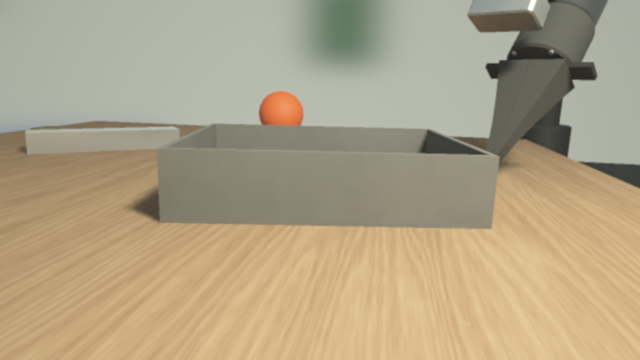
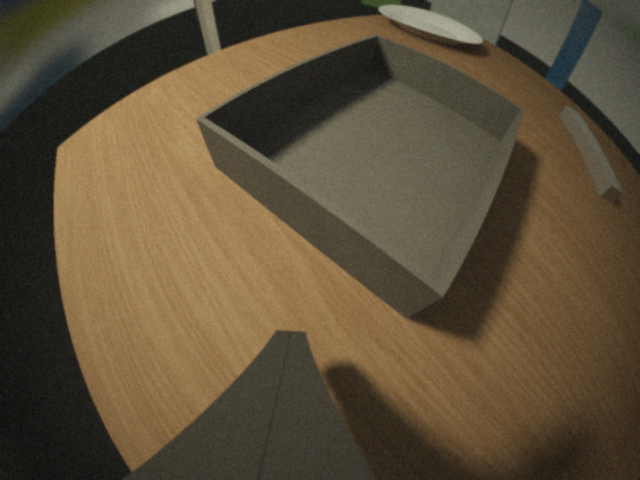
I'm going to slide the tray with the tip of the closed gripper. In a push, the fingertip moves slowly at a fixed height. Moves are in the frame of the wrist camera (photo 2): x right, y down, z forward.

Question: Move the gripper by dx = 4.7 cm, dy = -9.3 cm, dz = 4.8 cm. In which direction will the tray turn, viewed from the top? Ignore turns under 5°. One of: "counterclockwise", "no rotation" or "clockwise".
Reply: no rotation
